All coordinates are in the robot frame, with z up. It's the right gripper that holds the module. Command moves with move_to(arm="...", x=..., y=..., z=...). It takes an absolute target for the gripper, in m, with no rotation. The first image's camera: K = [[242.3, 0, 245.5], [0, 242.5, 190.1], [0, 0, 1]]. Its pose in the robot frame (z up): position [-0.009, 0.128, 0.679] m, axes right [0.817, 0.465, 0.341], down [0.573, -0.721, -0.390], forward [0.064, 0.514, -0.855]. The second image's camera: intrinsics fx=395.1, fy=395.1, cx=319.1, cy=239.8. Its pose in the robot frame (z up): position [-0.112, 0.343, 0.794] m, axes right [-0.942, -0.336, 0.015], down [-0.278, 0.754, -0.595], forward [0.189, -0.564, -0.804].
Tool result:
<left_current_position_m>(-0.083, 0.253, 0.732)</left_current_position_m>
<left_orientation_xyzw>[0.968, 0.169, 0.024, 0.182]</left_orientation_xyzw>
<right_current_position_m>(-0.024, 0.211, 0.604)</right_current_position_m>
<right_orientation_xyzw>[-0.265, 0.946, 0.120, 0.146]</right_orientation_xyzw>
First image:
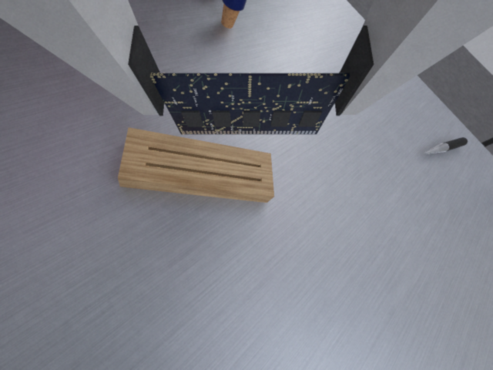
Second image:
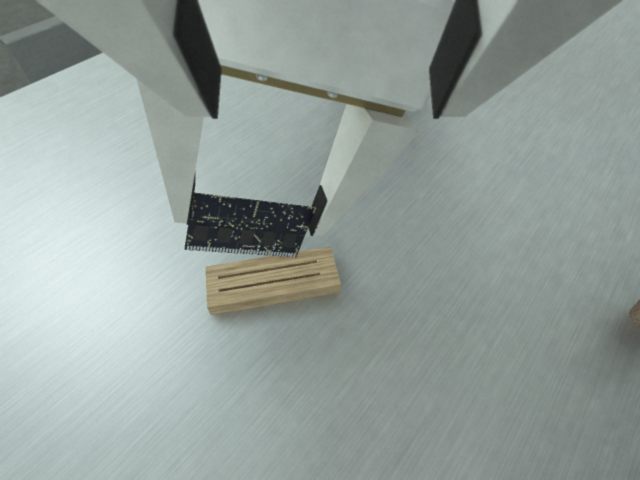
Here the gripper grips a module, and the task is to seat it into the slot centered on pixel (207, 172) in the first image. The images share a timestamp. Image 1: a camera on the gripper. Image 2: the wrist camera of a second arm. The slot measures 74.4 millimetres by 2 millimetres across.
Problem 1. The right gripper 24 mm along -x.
move_to(arm="right", x=-0.048, y=0.211, z=0.604)
